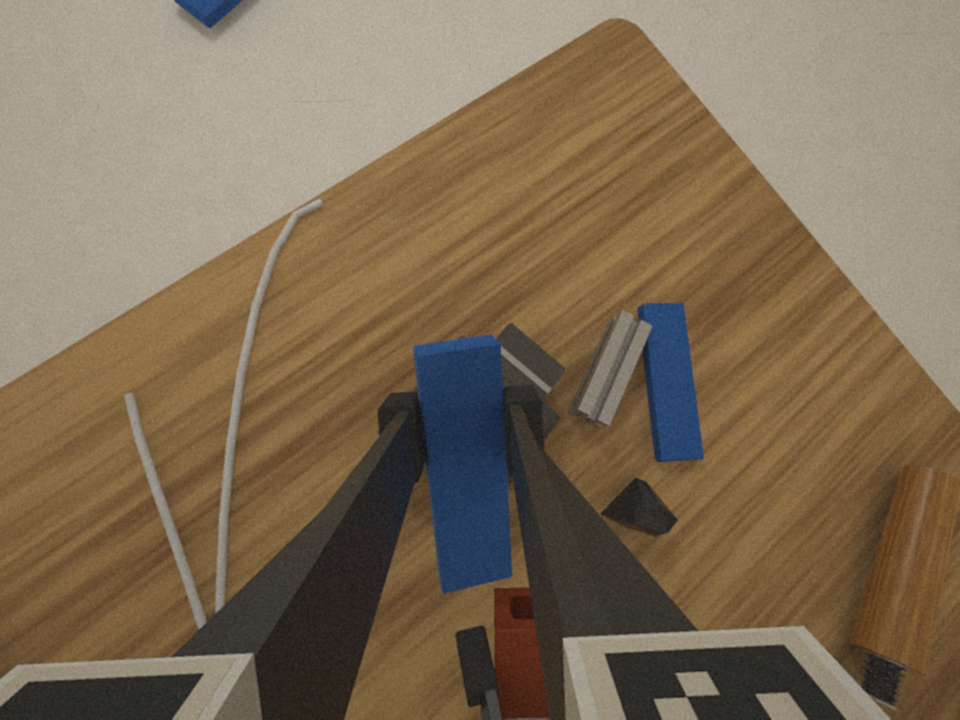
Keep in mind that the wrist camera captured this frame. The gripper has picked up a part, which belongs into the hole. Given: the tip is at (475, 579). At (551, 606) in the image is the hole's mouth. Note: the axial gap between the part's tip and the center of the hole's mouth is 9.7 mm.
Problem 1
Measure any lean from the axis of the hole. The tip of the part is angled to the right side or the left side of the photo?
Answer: It is angled to the right side.
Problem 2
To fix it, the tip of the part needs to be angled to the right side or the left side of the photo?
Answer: It needs to be angled to the left side.
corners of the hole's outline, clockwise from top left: (508, 595), (589, 595), (596, 618), (510, 619)
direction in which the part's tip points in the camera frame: [0.06, 0.93, 0.36]
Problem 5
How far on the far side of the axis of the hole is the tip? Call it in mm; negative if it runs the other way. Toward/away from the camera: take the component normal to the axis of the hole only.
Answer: -1.8
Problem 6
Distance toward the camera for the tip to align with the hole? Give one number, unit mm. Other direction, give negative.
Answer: -1.8
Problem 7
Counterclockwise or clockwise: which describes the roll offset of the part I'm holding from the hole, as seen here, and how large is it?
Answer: Counterclockwise, 15°.
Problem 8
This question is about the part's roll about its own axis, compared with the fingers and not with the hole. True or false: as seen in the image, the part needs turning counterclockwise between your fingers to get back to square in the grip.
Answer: False
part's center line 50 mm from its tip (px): (463, 425)
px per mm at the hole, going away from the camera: 2.2
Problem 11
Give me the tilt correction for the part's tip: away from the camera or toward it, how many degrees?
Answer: Toward the camera, 9°
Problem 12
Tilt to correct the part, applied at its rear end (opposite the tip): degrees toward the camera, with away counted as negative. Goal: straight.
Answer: -9°
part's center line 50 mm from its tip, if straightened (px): (473, 413)
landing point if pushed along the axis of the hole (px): (476, 608)
